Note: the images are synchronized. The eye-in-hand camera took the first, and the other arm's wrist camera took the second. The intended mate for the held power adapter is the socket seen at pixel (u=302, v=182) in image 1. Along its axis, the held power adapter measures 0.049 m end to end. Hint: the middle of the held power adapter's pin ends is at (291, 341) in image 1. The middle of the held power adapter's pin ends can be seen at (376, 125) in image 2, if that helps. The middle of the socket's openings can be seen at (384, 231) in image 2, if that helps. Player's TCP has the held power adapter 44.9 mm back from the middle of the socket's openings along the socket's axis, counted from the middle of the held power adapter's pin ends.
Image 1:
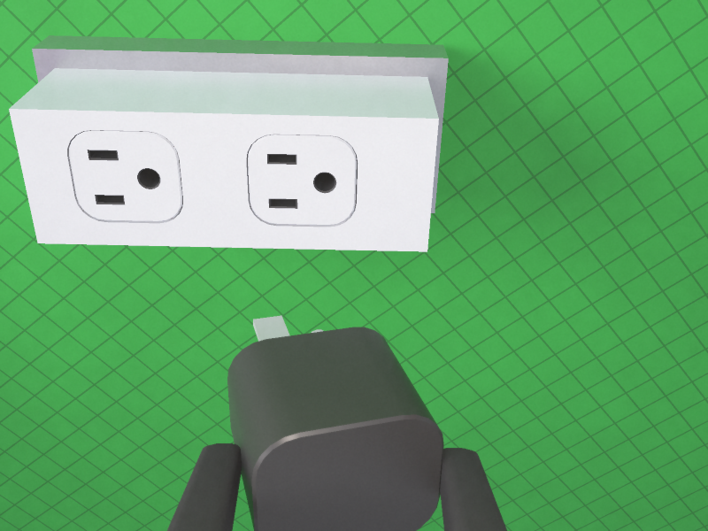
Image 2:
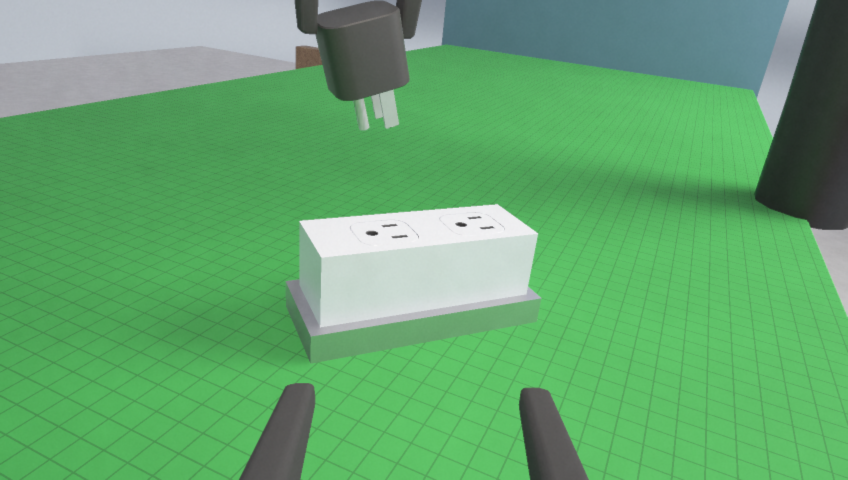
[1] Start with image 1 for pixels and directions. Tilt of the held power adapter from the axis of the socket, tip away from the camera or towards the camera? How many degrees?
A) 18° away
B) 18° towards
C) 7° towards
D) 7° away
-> D

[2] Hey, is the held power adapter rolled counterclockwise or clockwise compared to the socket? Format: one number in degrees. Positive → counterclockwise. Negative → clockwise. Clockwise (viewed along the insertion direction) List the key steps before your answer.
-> Across its tip, its midline runs from (254, 346) to (326, 336)
Matched to the socket, that would run from (254, 346) to (326, 336)
So it's rolled about 0°
Answer: 0

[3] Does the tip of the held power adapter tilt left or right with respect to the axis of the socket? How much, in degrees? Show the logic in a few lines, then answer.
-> Tip at (291, 341)
30 mm back along its center line: (324, 423)
If it were straight, that would be at (279, 437)
The difference has a component of 41.9 px right
At about 5.31 px/mm, that's 41.9 / 5.31 = 7.9 mm
Its rear end leans asin(7.9 / 30) = 15° that way, so its tip points left
Answer: Left, 15°

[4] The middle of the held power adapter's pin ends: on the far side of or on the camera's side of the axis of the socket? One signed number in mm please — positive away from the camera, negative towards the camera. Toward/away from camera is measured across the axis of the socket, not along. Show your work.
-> Image 1: tip at (291, 341), socket at (302, 182)
Image 2: tip at (376, 125), socket at (384, 231)
Let g be the gap along the axis, d the offset away from image 1's camera, and s the offset to the right in image 1
s ≈ 2.1 mm
In image 1 it looks 35.2 mm out along the axis: 0.43 g + 0.9 d - 0.01 s = 35.2
In image 2 it looks 47.7 mm out along the axis: 0.91 g + 0.4 d - 0.11 s = 47.7
Solving: g = 44.9 mm, d = 17.7 mm
Answer: 17.7
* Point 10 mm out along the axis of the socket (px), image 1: (299, 199)
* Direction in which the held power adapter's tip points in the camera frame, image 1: [-0.27, -0.42, 0.86]
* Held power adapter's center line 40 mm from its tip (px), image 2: (359, 35)
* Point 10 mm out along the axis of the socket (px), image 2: (385, 211)
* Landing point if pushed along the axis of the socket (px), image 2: (371, 216)
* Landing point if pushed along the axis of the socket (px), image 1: (302, 242)
